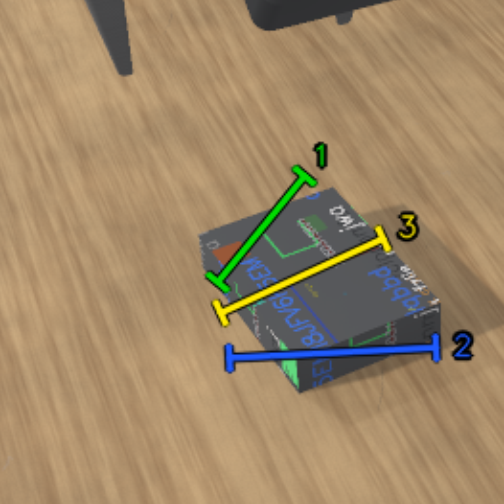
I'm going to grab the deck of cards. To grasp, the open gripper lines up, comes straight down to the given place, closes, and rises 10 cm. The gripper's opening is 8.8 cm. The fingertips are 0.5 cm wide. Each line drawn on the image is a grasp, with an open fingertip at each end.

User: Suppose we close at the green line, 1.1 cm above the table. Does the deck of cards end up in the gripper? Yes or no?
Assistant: No
